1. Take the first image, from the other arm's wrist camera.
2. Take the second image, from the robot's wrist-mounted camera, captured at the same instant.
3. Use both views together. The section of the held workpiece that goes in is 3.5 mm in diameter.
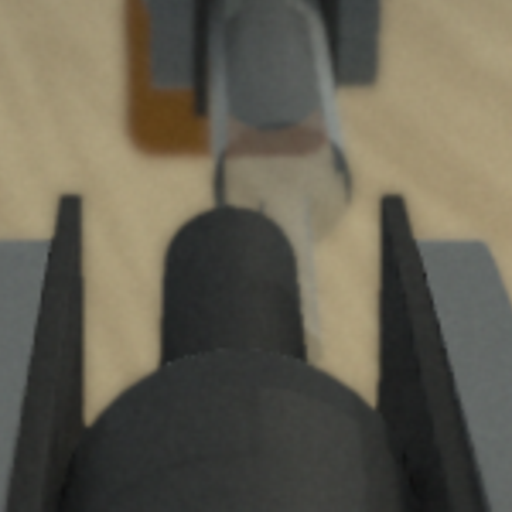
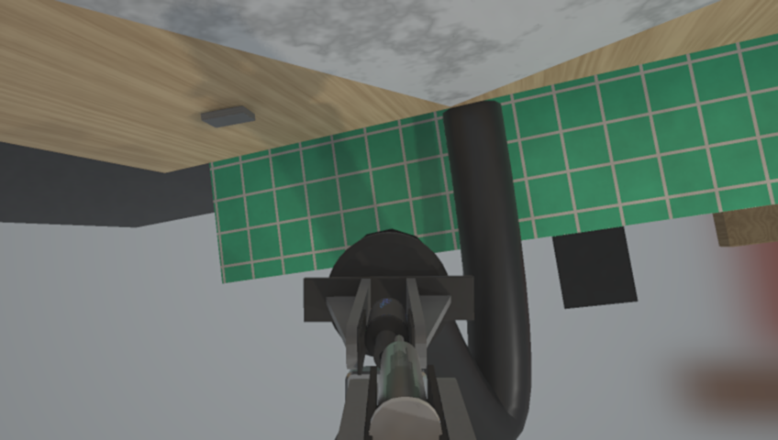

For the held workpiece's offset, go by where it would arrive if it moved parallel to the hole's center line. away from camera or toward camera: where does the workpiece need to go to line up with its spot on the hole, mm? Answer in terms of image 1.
toward camera, 6.3 mm

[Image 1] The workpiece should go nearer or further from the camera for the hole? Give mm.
Nearer, 6.3 mm.

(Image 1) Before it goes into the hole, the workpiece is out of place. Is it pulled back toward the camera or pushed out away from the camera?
Pushed out

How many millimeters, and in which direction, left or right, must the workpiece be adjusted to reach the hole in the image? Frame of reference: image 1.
3.8 mm, left

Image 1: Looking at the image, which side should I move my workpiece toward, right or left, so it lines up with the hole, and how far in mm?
Left, 3.8 mm

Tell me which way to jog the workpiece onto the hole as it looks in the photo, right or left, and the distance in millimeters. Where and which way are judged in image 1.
Left, 3.8 millimeters
